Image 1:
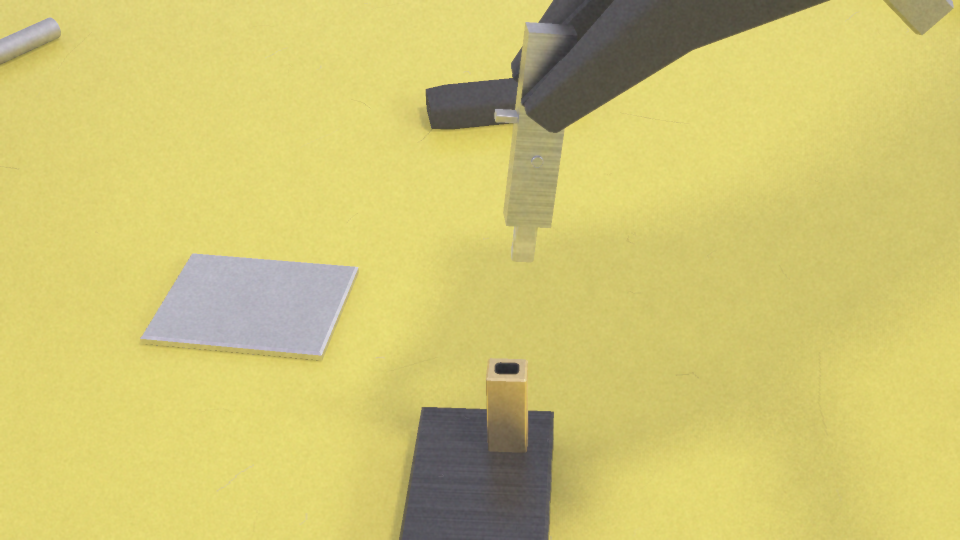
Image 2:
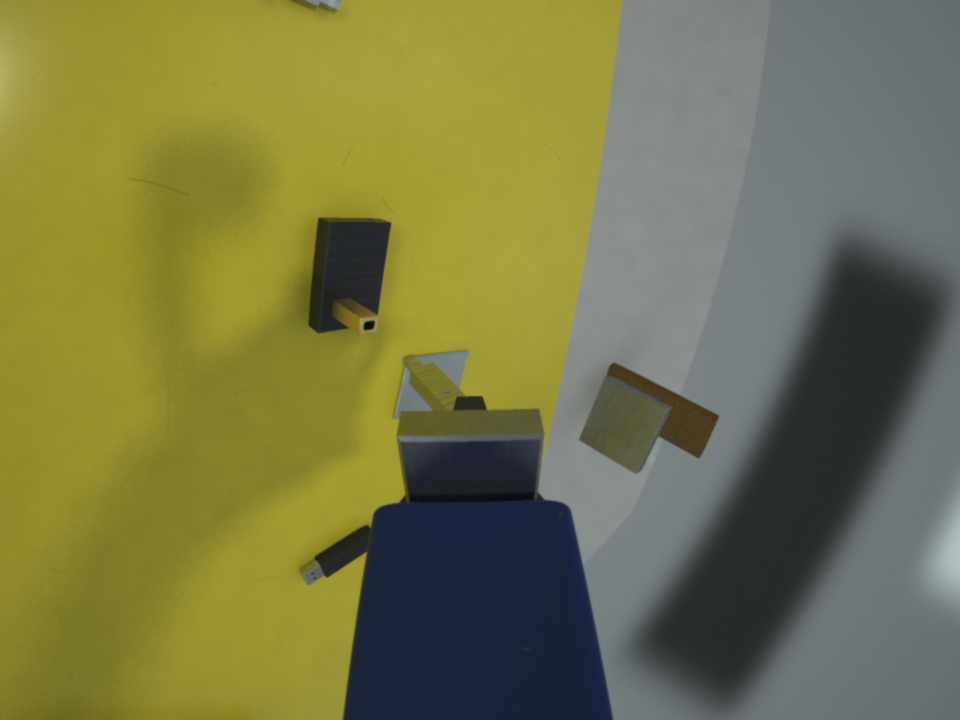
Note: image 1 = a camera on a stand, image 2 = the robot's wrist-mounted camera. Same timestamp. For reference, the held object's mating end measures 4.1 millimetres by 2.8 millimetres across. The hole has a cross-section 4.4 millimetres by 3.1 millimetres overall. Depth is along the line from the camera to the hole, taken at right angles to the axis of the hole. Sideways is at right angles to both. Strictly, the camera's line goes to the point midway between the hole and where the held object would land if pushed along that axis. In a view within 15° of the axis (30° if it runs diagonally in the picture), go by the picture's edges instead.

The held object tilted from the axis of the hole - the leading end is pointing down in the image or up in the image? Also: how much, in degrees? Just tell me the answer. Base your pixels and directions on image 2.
up, 10.2°
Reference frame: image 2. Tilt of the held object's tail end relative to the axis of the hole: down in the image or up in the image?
down
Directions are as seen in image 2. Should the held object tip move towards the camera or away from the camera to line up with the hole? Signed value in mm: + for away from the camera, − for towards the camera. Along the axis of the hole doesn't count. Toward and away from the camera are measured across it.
+2.3
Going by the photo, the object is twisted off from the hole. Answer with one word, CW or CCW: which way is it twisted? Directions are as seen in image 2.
CCW
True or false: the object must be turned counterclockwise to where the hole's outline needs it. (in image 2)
False
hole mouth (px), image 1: (506, 368)
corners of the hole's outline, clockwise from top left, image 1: (496, 362), (518, 363), (517, 374), (495, 373)
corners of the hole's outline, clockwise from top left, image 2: (364, 322), (374, 320), (373, 328), (363, 330)
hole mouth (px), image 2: (369, 325)
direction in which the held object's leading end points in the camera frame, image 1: [-0.10, 0.87, 0.48]
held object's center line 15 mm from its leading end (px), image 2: (433, 386)
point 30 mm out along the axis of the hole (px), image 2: (423, 360)
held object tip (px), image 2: (407, 358)
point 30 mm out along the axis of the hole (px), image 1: (504, 242)
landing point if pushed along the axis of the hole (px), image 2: (361, 327)
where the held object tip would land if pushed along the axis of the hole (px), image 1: (522, 367)
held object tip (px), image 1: (522, 258)
